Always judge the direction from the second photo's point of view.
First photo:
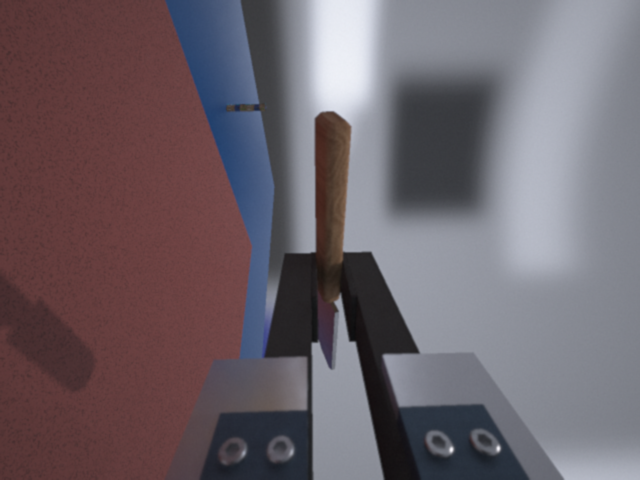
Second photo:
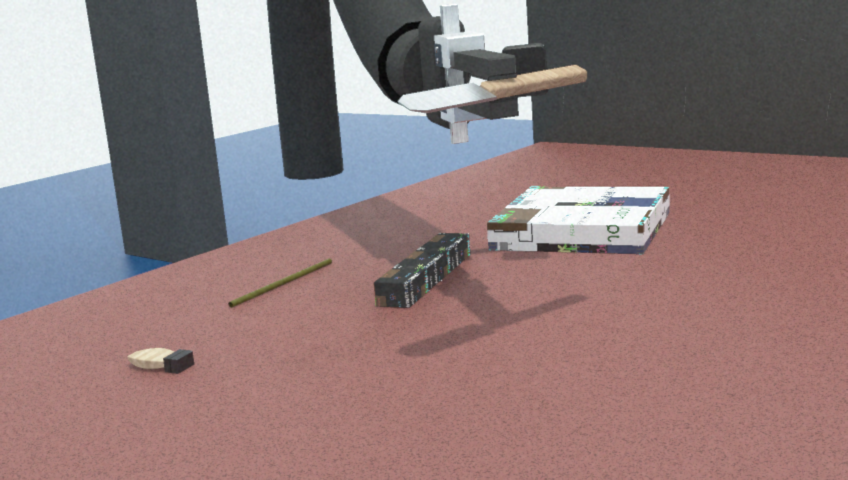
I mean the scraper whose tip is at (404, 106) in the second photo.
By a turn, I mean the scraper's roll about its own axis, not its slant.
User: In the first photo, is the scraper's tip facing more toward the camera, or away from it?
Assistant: away

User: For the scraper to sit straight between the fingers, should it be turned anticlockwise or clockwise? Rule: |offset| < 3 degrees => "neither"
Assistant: anticlockwise

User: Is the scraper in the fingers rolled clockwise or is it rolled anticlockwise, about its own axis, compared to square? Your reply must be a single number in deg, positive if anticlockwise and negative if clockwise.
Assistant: -19
